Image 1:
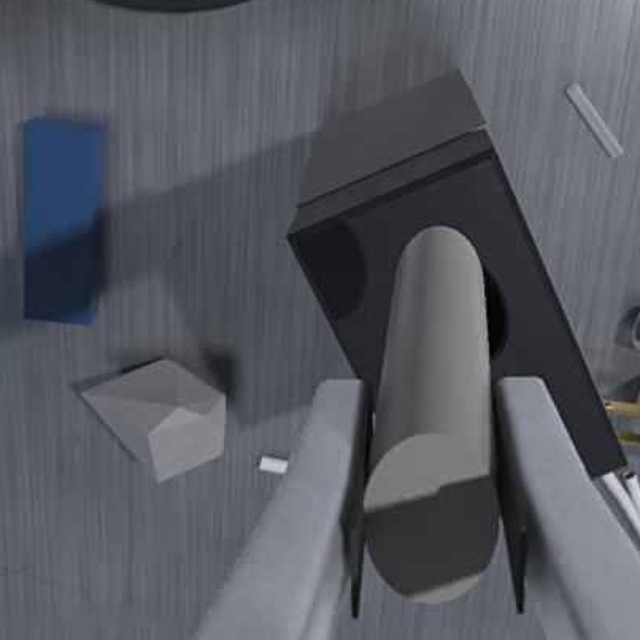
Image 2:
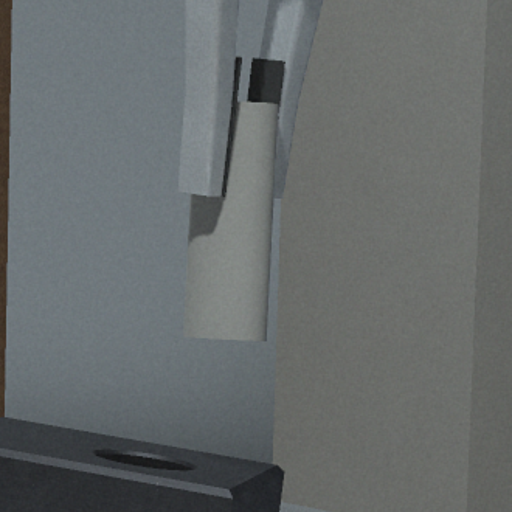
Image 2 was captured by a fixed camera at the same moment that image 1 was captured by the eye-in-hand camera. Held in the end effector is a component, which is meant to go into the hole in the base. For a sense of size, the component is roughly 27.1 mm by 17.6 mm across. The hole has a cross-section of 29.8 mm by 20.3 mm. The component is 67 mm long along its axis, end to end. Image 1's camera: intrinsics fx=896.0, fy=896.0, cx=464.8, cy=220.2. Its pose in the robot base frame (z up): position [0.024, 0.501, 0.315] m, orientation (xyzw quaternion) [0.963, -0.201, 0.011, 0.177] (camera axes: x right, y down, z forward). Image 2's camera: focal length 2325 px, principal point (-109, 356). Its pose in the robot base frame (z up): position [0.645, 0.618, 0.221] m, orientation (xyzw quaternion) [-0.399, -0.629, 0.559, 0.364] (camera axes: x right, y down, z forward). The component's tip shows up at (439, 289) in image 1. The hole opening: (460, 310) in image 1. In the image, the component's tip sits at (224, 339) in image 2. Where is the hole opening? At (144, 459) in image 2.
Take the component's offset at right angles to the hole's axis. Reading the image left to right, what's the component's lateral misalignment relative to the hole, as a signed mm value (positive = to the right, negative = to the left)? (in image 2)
+18.6 mm

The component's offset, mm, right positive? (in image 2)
18.6 mm

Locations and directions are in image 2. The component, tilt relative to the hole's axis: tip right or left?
Right

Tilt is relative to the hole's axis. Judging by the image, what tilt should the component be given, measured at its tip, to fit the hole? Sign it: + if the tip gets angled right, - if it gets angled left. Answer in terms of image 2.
-4°

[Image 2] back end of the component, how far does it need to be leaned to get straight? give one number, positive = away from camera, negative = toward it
-7°

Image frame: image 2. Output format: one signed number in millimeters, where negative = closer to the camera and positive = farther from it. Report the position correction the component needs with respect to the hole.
7.4

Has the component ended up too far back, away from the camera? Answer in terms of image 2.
No

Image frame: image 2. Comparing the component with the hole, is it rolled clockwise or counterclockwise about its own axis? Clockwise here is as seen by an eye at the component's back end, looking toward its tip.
Clockwise

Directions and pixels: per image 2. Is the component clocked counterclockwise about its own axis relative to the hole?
No
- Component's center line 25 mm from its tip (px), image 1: (437, 354)
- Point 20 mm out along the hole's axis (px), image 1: (465, 342)
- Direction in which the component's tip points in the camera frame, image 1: [-0.01, -0.37, 0.93]
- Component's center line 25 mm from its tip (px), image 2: (228, 251)
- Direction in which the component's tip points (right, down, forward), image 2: [-0.05, 1.00, 0.03]
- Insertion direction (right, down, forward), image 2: [-0.10, 0.98, 0.15]
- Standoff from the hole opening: 38.9 mm
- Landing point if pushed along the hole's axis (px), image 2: (208, 472)
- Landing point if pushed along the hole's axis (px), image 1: (434, 236)

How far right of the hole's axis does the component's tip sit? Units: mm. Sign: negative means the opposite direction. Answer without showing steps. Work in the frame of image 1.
-4.1

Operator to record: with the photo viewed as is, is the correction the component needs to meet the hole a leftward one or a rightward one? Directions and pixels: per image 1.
Rightward
